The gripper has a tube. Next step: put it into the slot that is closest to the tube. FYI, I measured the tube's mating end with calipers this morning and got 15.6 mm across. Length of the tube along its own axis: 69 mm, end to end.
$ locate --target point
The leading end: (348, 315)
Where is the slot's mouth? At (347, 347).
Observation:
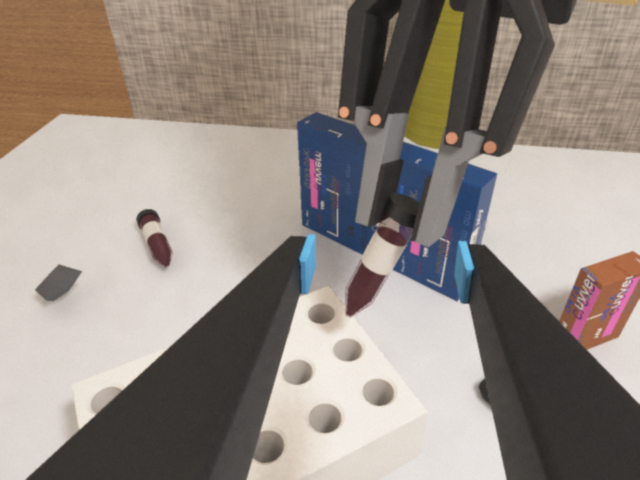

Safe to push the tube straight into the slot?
No. Swing the tube's top 22° left and 9° toward the camera, pivoting on its leading end. Then slide it straight in.
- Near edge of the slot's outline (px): (347, 359)
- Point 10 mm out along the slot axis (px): (347, 335)
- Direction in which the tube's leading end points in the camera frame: [-0.37, 0.80, 0.48]
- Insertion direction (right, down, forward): [0.02, 0.78, 0.63]
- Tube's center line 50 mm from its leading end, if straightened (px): (350, 239)
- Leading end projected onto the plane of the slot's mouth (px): (347, 347)
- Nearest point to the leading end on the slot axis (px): (348, 315)
